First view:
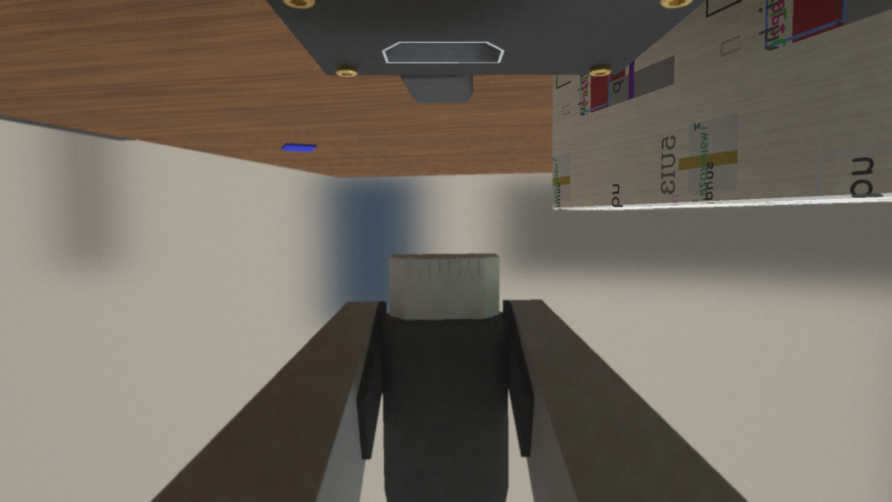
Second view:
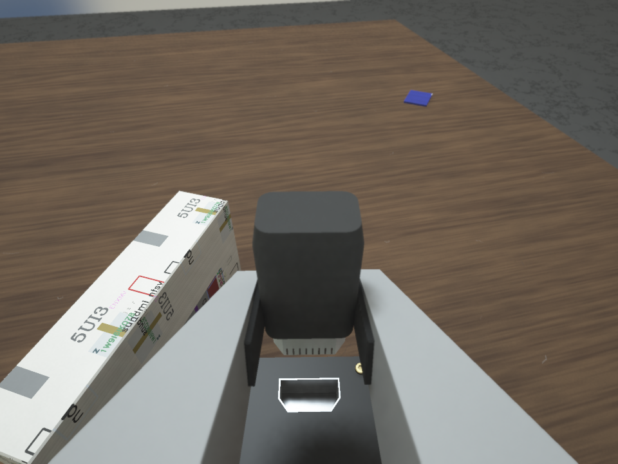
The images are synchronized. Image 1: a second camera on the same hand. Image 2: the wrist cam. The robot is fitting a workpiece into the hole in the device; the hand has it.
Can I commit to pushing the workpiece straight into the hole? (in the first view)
Yes. It's lined up and straight, so push it straight in.

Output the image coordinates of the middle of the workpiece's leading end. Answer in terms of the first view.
(444,255)

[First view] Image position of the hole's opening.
(443,52)

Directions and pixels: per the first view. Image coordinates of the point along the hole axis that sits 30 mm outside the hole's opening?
(444,208)

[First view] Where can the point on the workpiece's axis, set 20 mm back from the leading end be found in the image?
(445,355)

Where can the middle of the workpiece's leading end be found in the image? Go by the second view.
(309,338)

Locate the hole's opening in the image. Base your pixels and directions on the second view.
(309,394)

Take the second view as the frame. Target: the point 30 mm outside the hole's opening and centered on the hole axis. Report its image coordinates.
(309,354)

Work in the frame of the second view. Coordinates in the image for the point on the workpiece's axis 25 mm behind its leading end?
(308,287)

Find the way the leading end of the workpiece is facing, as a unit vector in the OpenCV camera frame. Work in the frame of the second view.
[0.00, 0.73, 0.68]

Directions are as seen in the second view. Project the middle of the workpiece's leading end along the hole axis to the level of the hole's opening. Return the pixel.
(309,394)

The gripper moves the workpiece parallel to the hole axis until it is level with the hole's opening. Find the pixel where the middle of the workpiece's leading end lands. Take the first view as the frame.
(442,52)
